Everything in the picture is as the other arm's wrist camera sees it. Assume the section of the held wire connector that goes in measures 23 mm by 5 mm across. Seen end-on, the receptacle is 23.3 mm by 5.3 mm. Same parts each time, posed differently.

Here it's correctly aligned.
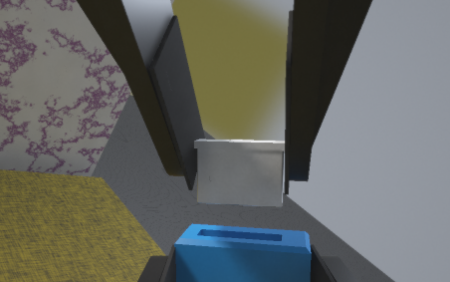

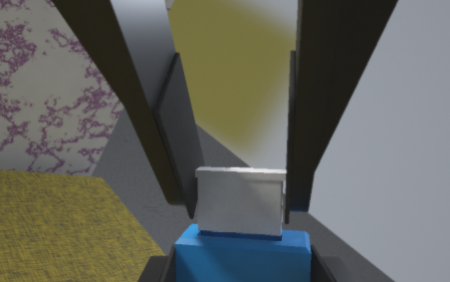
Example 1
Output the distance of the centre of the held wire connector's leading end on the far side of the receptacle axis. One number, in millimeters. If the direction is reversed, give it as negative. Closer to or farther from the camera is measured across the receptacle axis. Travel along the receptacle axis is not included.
0
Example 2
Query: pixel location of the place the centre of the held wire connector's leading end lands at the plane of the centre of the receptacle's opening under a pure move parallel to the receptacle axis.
[239, 234]
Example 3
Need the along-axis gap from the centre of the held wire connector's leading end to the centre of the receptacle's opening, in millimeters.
1

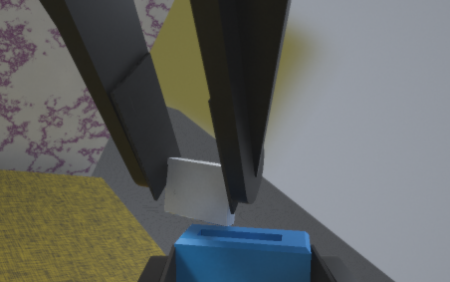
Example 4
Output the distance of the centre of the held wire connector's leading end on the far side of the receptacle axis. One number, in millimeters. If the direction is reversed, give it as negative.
11
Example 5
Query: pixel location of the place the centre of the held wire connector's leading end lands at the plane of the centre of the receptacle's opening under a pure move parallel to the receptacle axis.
[197, 222]
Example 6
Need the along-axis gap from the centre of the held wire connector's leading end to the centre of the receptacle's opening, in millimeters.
1

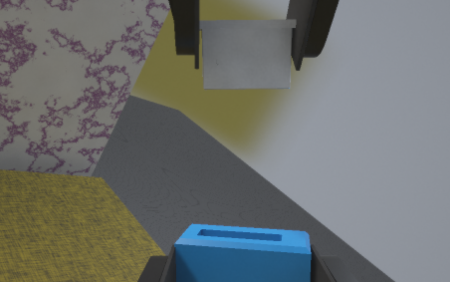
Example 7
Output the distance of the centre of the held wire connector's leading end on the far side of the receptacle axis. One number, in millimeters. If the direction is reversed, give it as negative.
3
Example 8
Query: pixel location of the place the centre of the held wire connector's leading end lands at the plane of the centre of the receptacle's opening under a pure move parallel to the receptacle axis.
[244, 231]
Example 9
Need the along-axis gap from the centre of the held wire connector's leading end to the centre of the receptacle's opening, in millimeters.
40

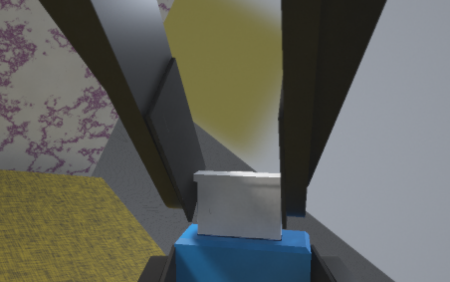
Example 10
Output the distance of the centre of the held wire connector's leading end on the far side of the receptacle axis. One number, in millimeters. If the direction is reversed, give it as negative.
0
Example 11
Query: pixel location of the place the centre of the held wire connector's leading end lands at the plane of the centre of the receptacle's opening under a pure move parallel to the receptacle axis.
[239, 235]
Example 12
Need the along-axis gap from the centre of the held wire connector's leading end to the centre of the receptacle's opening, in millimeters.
0

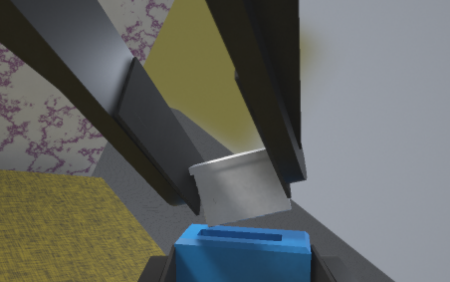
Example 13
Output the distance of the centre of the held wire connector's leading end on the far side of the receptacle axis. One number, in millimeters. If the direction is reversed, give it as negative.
-1
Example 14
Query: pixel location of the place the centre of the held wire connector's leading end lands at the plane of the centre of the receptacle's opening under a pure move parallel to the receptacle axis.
[249, 236]
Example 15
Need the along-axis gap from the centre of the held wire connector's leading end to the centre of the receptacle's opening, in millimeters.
6
